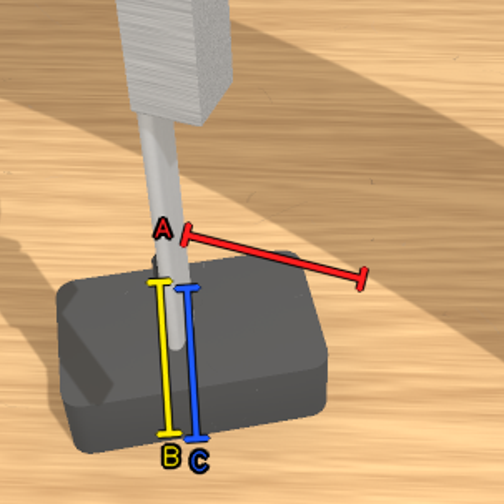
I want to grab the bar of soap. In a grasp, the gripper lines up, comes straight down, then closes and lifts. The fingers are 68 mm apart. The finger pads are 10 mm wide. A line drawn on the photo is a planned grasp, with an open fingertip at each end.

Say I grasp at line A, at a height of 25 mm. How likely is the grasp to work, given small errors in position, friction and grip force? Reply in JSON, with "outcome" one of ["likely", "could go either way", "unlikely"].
{"outcome": "unlikely"}
